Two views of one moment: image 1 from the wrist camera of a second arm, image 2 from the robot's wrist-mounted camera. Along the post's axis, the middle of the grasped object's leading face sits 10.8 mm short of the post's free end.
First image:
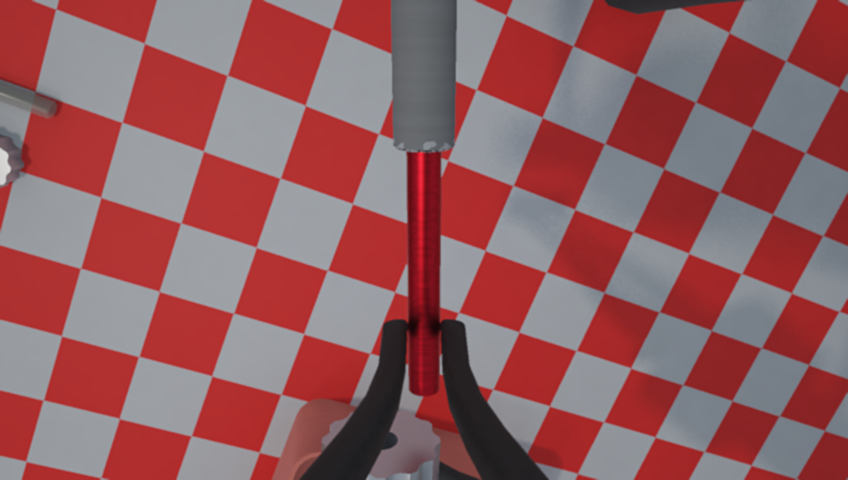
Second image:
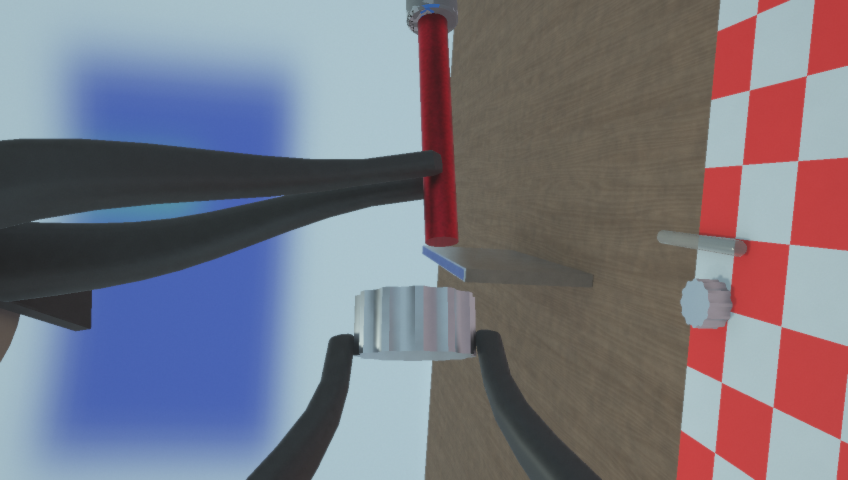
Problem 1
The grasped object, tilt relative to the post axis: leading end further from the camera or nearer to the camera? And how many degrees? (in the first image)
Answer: 2° further

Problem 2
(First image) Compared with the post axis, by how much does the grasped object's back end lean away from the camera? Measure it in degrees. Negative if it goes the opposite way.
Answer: -2

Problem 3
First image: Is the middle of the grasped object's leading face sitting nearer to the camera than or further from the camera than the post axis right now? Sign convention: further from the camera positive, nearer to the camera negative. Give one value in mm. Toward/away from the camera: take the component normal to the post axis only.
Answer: -6.3
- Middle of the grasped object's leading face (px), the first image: (381, 439)
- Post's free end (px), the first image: (423, 388)
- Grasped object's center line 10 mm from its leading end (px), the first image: (380, 473)
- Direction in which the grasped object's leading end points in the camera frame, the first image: [0.04, -0.96, -0.28]
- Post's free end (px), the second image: (441, 242)
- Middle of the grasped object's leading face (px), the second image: (415, 297)
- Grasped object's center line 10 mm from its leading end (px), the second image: (415, 337)
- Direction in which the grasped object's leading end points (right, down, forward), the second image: [0.00, -0.96, 0.27]
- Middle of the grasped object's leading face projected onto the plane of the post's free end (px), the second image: (414, 255)
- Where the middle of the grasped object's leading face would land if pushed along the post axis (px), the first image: (380, 402)

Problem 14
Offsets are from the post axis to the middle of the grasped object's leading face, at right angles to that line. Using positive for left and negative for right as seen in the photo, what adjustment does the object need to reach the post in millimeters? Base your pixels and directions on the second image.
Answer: -7.0 mm
